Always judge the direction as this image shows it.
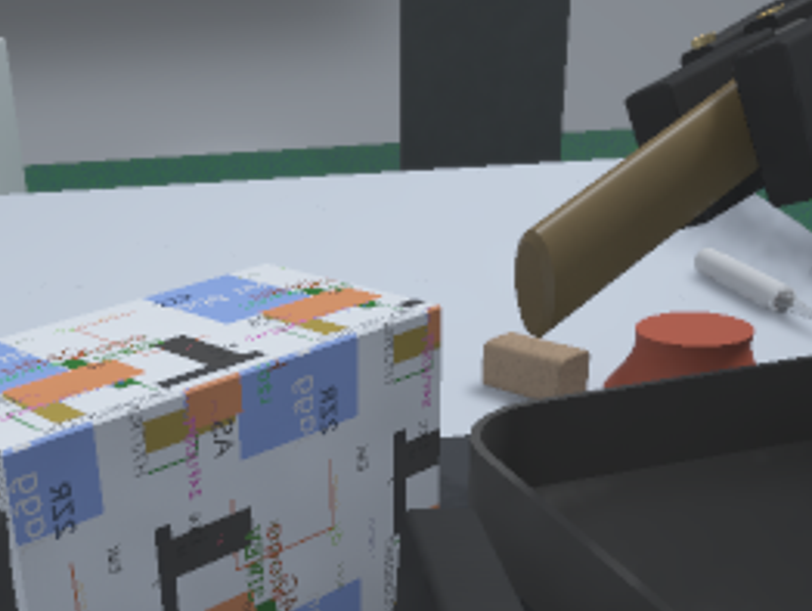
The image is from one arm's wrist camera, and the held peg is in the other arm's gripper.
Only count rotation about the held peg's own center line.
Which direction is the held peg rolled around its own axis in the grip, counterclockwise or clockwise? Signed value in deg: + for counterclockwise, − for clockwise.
-28
